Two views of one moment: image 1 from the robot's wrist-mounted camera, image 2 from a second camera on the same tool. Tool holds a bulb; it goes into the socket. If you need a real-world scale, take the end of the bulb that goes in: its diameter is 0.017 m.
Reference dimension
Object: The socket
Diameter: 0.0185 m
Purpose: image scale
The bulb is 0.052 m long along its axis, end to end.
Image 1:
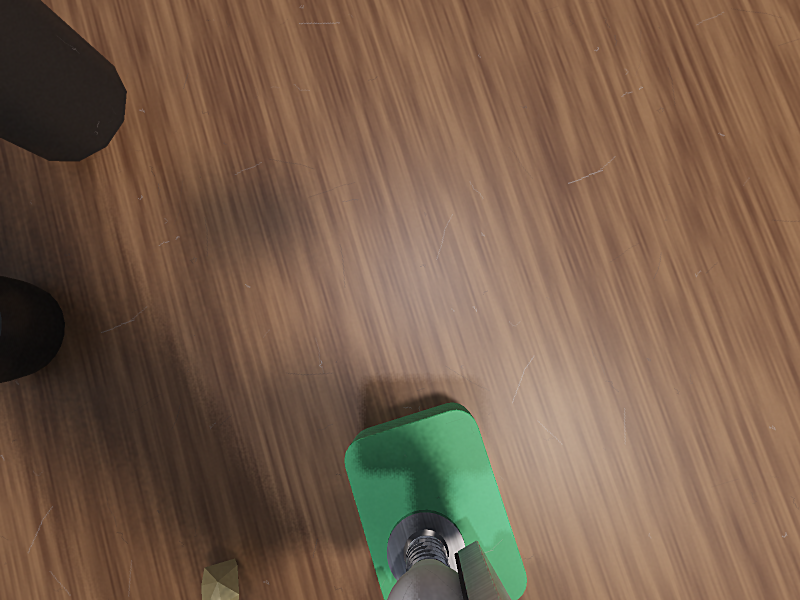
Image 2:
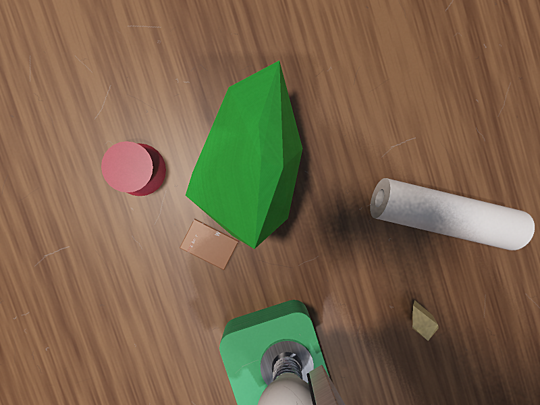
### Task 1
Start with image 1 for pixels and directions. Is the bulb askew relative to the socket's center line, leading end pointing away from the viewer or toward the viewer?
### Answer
Toward

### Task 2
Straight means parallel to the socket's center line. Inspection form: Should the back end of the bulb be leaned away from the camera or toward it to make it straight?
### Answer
The back end should be leaned 2.7° toward the camera.

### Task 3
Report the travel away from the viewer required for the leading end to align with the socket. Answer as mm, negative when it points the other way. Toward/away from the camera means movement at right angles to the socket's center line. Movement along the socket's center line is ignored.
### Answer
0.3

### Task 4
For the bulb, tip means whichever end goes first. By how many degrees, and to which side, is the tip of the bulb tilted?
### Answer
2.5° to the left

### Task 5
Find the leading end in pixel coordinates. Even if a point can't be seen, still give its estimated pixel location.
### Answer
[426, 555]

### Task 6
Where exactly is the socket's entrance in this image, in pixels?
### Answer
[426, 553]

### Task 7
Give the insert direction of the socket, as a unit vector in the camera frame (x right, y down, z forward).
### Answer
[0.05, 0.08, 1.00]

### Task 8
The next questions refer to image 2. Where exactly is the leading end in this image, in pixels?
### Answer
[287, 370]

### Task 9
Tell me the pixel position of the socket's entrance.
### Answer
[287, 367]

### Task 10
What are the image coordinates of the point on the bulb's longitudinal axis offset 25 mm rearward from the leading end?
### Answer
[289, 399]

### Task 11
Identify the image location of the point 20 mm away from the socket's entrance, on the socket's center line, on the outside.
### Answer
[290, 390]

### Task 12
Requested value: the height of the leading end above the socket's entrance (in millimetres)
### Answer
2.3 mm

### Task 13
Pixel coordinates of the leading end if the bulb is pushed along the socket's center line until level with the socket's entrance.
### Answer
[286, 367]

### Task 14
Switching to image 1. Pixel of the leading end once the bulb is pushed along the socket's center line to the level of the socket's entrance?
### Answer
[426, 552]
